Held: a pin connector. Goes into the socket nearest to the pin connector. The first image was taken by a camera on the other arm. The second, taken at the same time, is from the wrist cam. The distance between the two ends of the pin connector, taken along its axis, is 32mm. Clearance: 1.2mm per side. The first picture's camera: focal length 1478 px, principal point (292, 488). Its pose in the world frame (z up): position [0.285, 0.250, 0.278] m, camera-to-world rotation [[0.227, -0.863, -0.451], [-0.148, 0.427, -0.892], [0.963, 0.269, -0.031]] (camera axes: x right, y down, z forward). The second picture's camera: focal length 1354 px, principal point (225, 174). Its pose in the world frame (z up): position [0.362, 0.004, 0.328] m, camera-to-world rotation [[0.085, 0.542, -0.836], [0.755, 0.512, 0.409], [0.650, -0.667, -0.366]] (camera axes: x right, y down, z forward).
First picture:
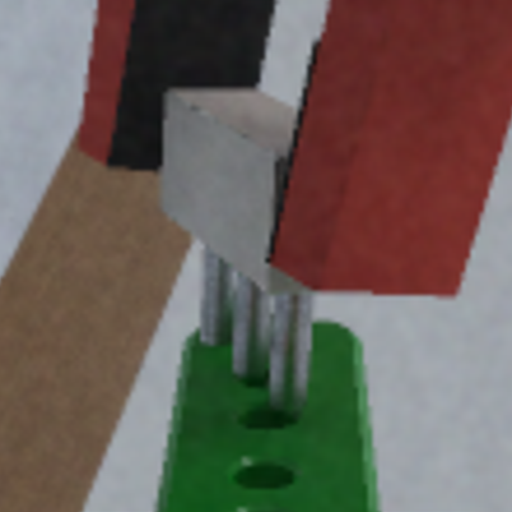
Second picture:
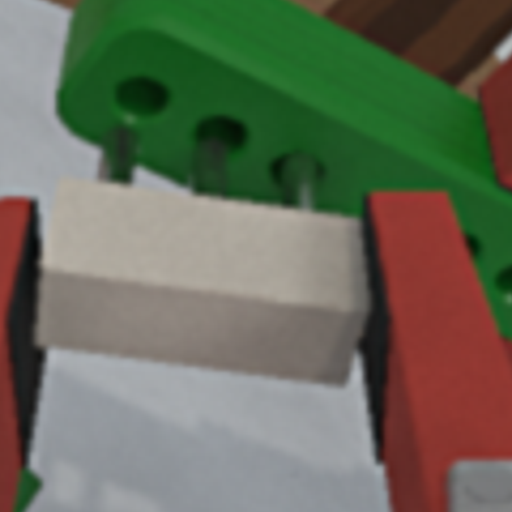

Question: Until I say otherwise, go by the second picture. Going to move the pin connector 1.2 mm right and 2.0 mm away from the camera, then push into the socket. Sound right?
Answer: Not yet. That move goes the wrong way. Tilt the pin connector's rear end 5° away from the camera, pivoting on its leading end. Roll it 23° clockwise, as seen from its rear end. Shift the pin connector 1.2 mm right and 2.0 mm toward the camera. Then push it straight in.

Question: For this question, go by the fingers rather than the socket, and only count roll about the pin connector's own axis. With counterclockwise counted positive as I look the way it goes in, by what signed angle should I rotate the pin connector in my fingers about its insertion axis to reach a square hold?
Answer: 9°

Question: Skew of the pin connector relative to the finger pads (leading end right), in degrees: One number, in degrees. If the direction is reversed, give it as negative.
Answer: 3
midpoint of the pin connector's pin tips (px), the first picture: (250, 370)
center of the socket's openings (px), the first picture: (267, 375)
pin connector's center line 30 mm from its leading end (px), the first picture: (264, 138)
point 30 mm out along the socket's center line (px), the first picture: (265, 147)
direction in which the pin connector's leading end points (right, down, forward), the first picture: [-0.07, 0.90, 0.42]
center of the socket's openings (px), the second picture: (220, 139)
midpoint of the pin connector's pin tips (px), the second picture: (210, 153)
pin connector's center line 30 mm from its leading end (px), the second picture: (199, 314)
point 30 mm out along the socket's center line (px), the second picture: (211, 314)
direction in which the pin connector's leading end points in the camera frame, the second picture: [0.04, -0.63, 0.77]
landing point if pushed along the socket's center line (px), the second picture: (211, 149)
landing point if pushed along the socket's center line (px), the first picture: (250, 375)
